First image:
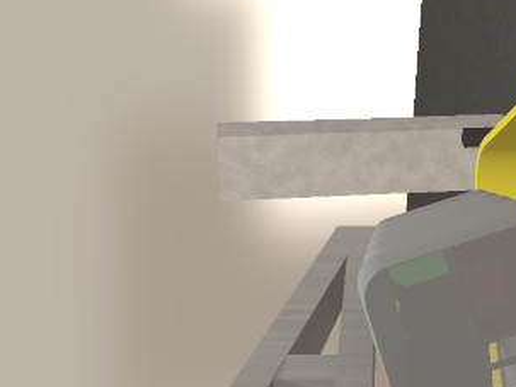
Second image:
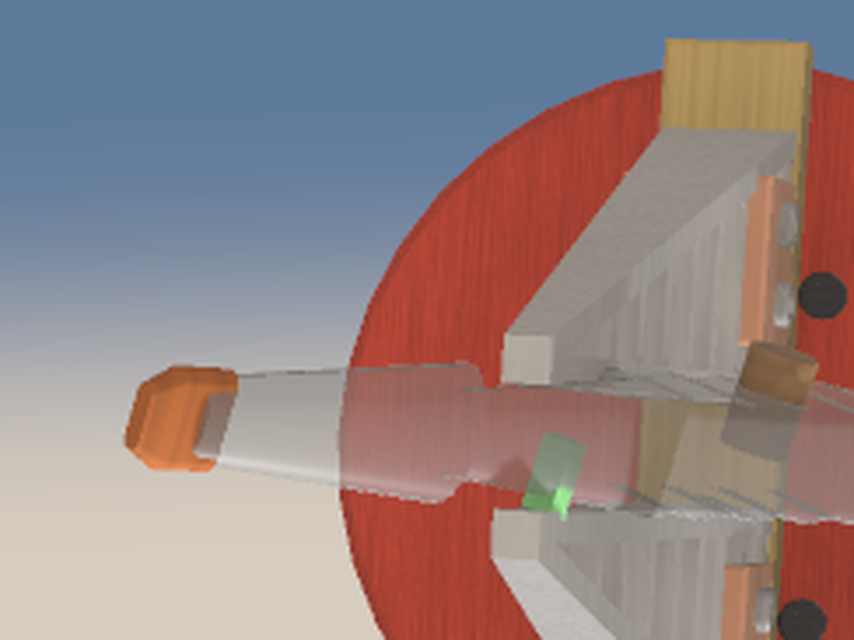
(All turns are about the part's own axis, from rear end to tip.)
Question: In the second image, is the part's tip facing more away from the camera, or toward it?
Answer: Toward
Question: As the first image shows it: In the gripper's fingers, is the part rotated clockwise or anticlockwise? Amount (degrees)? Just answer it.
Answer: Anticlockwise, 18°
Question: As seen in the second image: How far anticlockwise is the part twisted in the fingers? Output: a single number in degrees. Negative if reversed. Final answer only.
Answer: -18
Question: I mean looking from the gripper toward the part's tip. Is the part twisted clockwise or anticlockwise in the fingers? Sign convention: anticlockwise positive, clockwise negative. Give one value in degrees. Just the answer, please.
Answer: 18
